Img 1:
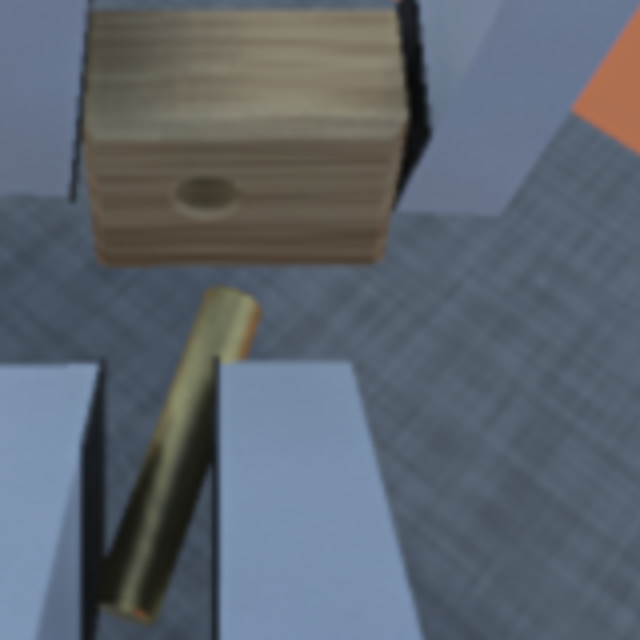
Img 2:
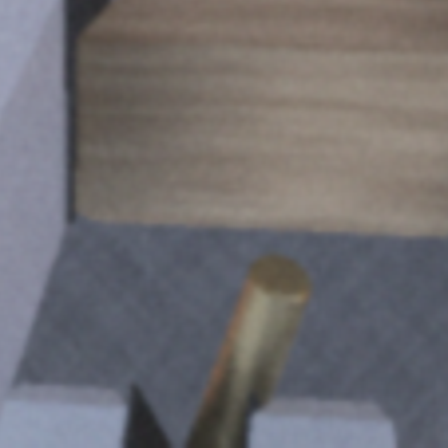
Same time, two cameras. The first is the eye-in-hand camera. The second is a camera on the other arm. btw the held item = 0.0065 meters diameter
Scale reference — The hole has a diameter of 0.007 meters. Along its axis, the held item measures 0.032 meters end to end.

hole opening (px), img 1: (207, 198)
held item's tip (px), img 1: (235, 299)
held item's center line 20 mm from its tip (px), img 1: (167, 488)
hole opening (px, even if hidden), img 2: (248, 171)
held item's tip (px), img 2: (282, 274)
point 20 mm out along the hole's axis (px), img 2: (244, 389)
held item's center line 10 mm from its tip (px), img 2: (248, 366)
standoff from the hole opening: 10.6 mm
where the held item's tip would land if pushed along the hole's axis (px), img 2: (284, 161)
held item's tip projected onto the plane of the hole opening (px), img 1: (234, 211)
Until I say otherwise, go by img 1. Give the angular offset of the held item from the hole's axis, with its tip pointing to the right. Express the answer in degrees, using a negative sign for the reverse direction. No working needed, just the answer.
19
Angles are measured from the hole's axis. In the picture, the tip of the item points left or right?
right
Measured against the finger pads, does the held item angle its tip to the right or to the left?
right
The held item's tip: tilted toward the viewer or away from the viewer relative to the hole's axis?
toward
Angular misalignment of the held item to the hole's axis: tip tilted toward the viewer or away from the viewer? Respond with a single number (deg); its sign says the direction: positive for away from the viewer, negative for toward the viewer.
-7
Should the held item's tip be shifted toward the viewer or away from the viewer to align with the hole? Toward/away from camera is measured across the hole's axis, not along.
toward
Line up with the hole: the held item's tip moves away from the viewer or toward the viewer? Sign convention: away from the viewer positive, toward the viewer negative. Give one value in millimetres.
-2.7
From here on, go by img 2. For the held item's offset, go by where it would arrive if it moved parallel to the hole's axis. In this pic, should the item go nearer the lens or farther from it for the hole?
Nearer
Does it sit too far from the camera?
Yes.
